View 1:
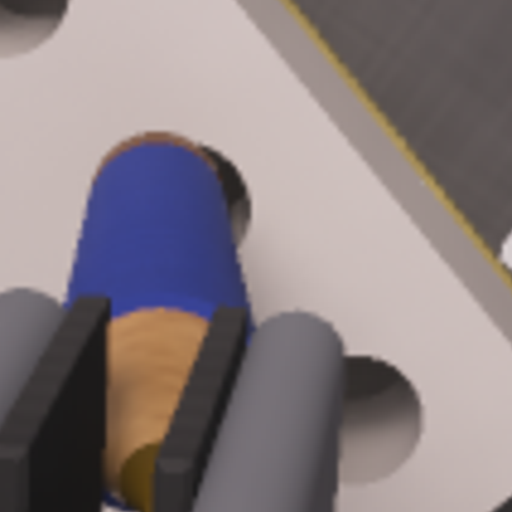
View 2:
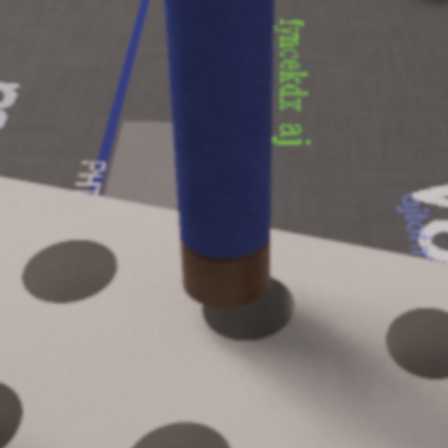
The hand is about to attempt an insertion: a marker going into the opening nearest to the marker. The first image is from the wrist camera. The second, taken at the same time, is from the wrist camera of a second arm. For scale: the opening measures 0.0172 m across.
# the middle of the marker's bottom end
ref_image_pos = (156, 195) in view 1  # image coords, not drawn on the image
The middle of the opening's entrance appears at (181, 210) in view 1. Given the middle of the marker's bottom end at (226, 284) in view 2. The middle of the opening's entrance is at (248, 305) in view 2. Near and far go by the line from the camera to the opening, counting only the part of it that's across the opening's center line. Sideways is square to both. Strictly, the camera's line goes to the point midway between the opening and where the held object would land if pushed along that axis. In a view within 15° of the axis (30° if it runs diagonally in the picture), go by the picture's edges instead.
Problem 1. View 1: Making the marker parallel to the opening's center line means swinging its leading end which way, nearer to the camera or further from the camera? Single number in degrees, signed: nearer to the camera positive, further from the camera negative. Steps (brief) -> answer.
If it were straight, the marker would be seen about 16° from end-on
It's seen about 9° from end-on
Its back end leans 16 - 9 = 7° nearer to the camera, so its leading end points further from the camera
Final answer: +7

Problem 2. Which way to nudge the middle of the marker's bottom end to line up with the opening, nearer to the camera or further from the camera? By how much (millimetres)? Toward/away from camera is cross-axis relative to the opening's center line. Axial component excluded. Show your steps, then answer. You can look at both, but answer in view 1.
View 1: leading end at (156, 195), opening at (181, 210)
View 2: leading end at (226, 284), opening at (248, 305)
Let g be the gap along the axis, d the offset away from view 1's camera, and s the offset to the right in view 1
s ≈ -3.4 mm
In view 1 it looks -0.7 mm out along the axis: 0.27 g + 0.96 d + 0.03 s = -0.7
In view 2 it looks 4.1 mm out along the axis: 0.67 g - 0.73 d + 0.16 s = 4.1
Solving: g = 4.8 mm, d = -2.0 mm
Final answer: 2.0 mm further

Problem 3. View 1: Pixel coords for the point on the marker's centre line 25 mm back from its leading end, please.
(156, 230)

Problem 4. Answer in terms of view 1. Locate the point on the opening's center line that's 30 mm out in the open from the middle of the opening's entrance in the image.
(157, 282)

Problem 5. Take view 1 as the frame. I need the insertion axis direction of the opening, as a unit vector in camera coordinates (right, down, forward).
[-0.09, -0.15, 0.98]

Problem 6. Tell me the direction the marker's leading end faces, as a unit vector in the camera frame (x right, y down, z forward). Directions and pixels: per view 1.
[-0.19, -0.05, 0.98]

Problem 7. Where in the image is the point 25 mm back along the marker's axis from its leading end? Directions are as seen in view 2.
(224, 167)

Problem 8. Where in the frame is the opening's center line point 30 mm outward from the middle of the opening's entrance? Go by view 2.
(243, 182)

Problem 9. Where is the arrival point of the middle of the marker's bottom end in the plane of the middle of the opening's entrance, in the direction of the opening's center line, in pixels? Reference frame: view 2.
(228, 302)

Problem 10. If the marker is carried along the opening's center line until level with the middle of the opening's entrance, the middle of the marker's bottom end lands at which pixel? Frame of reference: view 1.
(160, 185)
